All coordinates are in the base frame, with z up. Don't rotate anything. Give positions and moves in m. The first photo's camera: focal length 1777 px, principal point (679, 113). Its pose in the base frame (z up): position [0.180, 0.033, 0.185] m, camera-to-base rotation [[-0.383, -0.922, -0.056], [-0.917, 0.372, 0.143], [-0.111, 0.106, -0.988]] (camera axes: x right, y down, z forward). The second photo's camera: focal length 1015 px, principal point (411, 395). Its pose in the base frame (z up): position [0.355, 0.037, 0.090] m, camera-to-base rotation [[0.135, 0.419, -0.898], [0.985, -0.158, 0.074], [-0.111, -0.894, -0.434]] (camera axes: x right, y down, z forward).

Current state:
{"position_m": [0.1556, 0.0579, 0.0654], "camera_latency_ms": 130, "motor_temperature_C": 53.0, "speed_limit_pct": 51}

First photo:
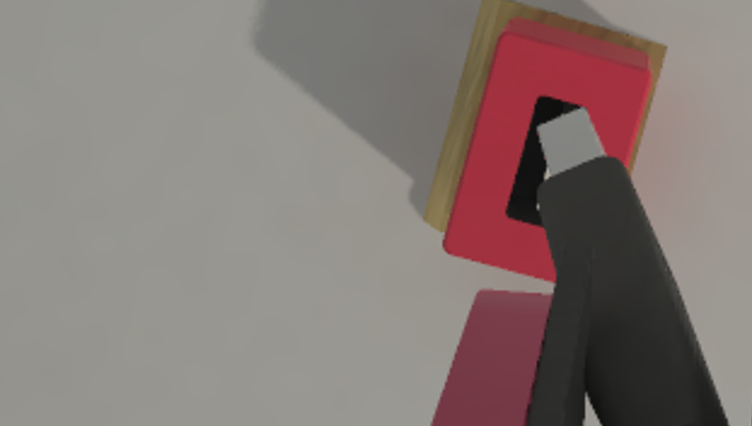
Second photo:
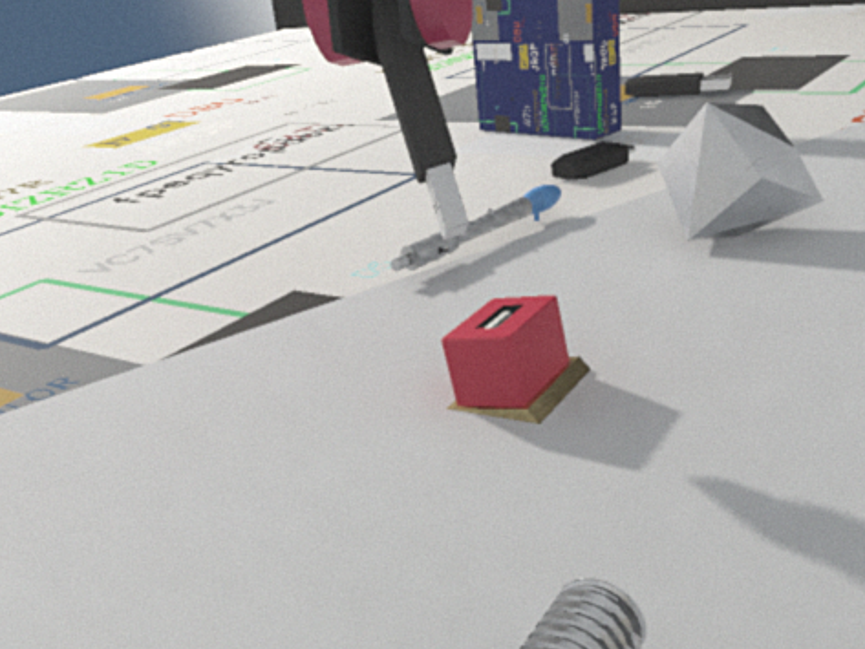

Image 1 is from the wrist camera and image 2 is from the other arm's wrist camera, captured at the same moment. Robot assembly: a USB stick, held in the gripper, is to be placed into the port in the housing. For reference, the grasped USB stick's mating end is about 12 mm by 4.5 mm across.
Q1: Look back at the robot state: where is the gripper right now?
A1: [0.1556, 0.0579, 0.0654]
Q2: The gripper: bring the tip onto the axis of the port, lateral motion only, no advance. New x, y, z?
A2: [0.1549, 0.0627, 0.0659]
